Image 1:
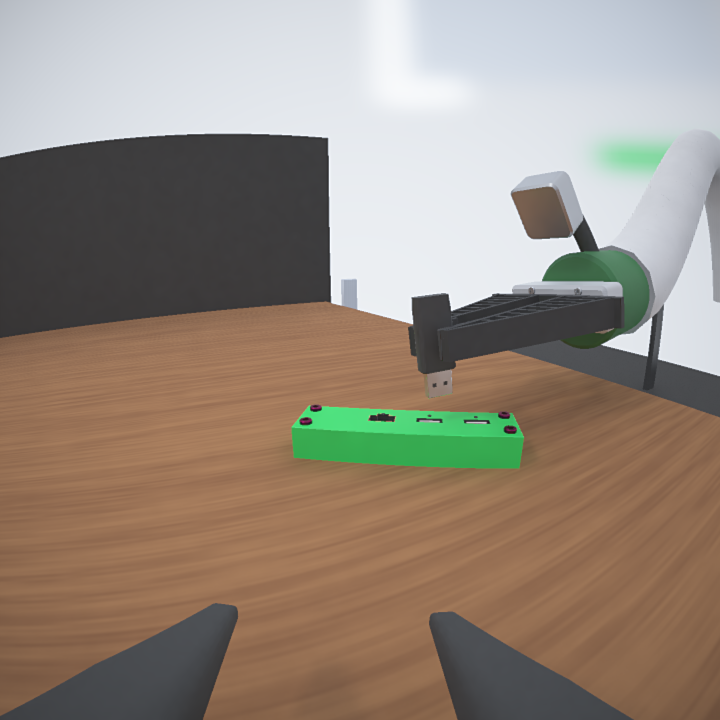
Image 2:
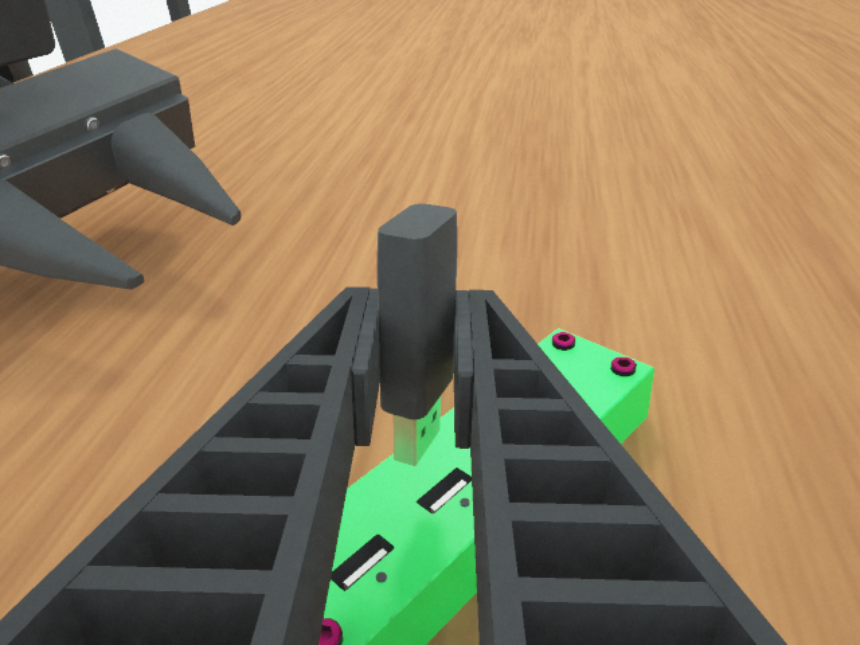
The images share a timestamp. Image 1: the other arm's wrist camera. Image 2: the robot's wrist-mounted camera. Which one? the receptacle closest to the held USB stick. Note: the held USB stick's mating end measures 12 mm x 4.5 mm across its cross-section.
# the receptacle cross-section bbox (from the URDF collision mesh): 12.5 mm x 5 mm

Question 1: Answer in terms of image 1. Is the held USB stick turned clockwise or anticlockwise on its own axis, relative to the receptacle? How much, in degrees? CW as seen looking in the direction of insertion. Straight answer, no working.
20.9° anticlockwise
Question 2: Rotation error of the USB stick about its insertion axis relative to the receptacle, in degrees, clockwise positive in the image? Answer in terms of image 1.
-20.9
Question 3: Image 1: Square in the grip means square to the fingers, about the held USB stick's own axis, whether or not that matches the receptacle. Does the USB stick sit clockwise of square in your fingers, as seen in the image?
Yes
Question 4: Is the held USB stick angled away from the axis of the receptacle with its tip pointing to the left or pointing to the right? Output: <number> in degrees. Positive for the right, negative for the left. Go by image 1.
+6.7
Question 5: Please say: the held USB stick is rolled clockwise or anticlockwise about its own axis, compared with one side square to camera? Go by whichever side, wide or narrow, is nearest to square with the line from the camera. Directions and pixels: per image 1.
anticlockwise
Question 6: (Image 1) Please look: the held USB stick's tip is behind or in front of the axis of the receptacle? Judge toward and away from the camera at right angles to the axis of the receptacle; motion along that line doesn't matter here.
in front
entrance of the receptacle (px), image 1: (429, 420)
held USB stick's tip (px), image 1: (439, 394)
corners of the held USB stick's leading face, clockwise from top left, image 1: (425, 396), (449, 391), (453, 393), (428, 398)
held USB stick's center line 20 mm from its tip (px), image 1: (435, 352)
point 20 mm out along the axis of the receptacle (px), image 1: (431, 379)
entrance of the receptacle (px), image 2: (445, 490)
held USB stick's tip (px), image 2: (417, 445)
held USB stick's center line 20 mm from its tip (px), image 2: (418, 355)
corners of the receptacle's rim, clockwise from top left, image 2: (414, 502), (456, 466), (474, 478), (433, 514)
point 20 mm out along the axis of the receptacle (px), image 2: (439, 415)
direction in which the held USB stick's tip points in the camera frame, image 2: [-0.01, 0.88, 0.48]
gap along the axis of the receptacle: 13.8 mm
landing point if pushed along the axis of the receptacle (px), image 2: (423, 495)
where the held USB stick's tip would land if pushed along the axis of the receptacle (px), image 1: (437, 422)
